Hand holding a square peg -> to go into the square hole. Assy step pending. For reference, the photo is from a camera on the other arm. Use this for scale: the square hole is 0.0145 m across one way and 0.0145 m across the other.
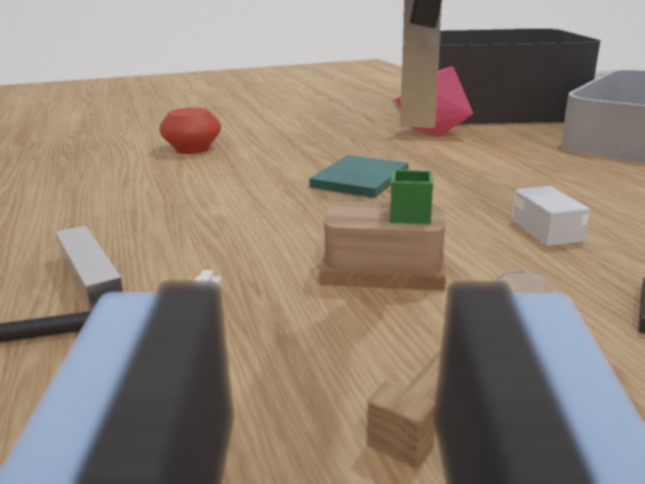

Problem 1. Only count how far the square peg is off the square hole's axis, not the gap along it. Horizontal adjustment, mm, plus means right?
-1.3 mm

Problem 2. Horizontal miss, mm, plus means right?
1.3 mm
